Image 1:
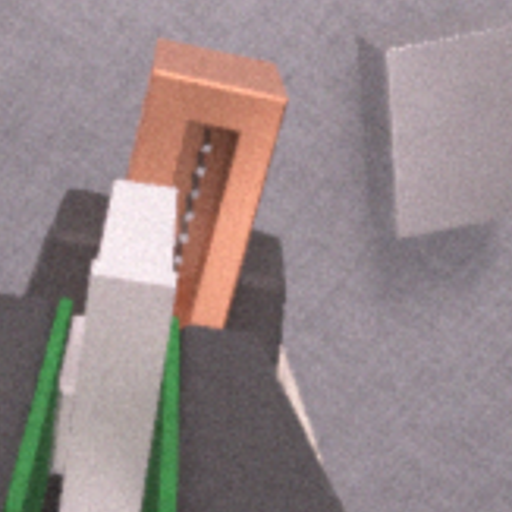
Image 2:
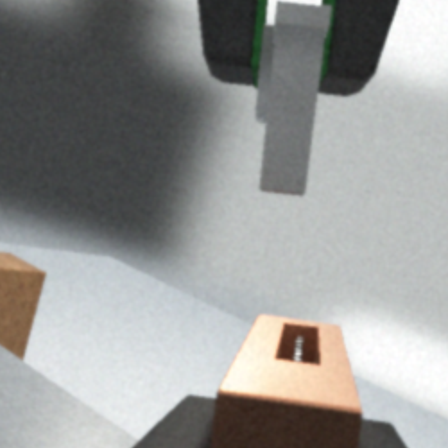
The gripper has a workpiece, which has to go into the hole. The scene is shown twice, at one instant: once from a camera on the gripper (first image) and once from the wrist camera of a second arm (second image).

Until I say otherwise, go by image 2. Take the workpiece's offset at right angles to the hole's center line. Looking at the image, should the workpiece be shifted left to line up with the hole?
No

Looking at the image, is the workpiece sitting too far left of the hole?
Yes

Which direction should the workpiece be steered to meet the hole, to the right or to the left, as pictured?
It should be steered to the right.

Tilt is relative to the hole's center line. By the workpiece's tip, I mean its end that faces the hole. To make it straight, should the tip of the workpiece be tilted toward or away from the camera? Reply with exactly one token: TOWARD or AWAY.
TOWARD
